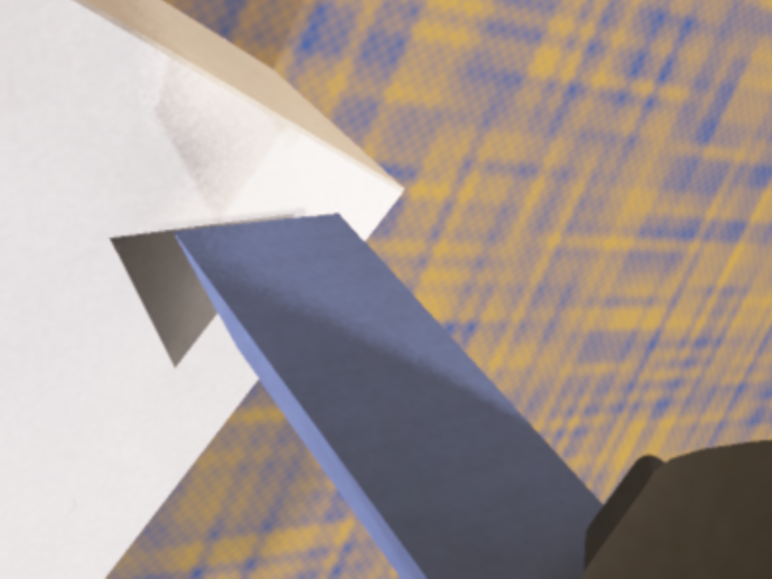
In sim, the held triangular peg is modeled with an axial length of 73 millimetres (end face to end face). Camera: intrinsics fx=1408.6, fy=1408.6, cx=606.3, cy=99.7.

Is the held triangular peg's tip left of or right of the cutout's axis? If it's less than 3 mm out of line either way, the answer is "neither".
right
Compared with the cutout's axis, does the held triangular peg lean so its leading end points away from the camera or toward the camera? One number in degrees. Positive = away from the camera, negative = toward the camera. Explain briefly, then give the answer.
Leading end at (251,264)
30 mm back along its center line: (417,477)
If it were straight, that would be at (445,477)
The difference has a component of 17.2 px toward the camera
At about 7.28 px/mm, that's 17.2 / 7.28 = 2.4 mm
Its back end leans asin(2.4 / 30) = 5° that way, so its leading end points away from the camera
Answer: 5
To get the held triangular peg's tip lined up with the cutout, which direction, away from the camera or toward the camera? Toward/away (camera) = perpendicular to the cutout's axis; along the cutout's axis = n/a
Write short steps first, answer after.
Leading end at (251,264), cutout at (195,274)
Gap along the axis ≈ 9.3 mm
Pushed straight in, it lands at (202,211)
Its miss has a component of 44.0 px toward the camera
Scale that way ≈ 7.67 px/mm
Offset = 44.0 / 7.67 = 5.7 mm
Answer: away
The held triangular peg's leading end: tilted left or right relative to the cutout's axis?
right
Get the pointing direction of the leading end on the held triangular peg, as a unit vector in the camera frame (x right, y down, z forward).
[-0.58, -0.45, 0.68]
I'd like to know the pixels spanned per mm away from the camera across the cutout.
7.5
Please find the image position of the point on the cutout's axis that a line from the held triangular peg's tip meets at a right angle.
(243,329)
